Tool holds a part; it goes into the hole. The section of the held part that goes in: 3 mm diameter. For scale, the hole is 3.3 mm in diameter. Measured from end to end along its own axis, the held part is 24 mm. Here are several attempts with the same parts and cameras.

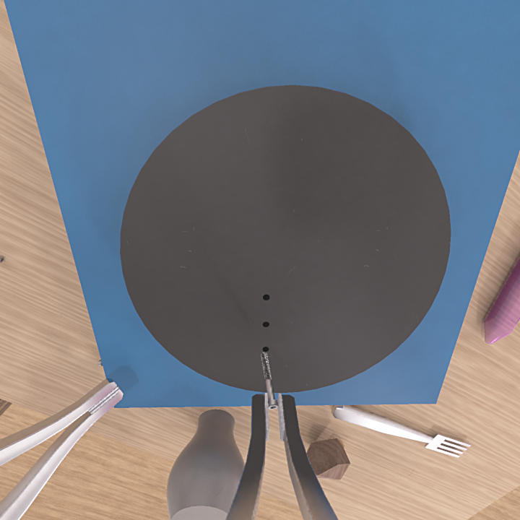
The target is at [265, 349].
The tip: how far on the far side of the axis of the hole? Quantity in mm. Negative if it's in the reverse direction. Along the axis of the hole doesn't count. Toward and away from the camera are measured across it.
-3.3

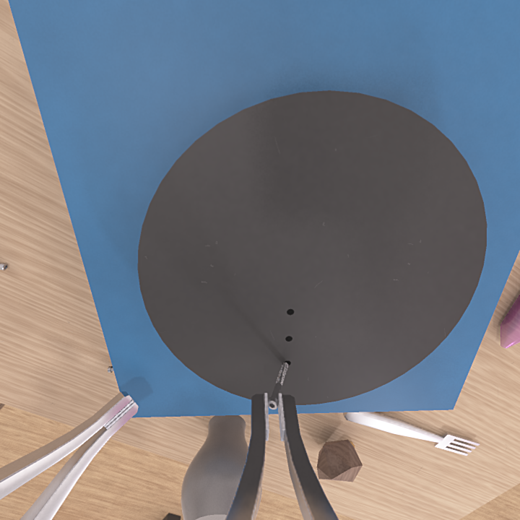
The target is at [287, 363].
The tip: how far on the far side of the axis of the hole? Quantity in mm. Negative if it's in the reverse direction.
0.2

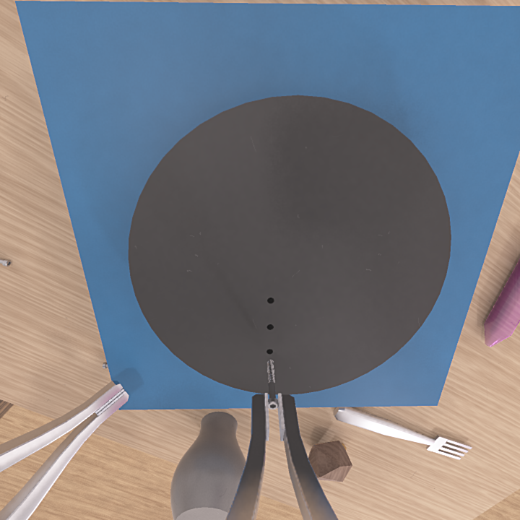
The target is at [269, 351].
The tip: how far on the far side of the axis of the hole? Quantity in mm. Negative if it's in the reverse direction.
-0.1

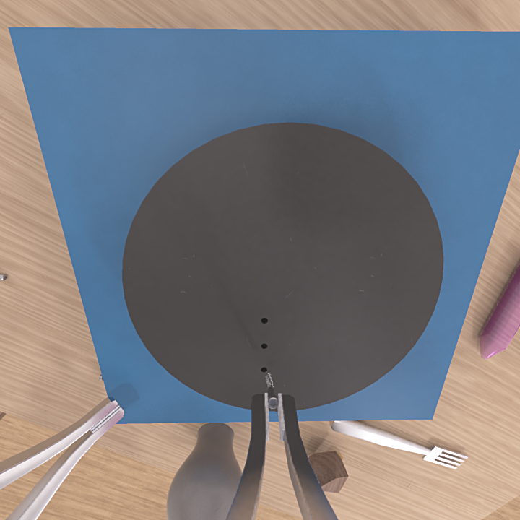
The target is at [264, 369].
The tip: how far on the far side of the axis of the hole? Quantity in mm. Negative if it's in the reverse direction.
-1.2

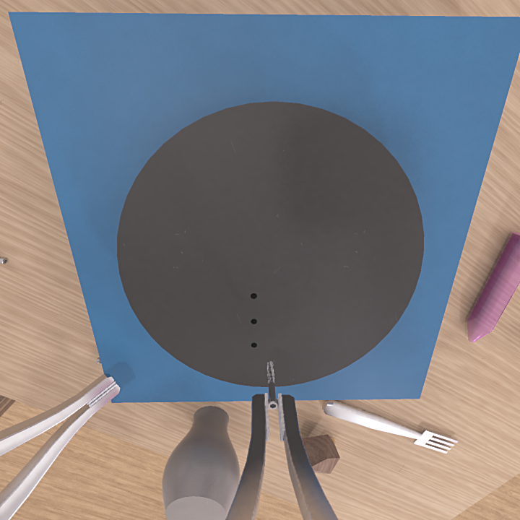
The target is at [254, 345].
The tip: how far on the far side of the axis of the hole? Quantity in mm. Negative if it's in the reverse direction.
-0.2
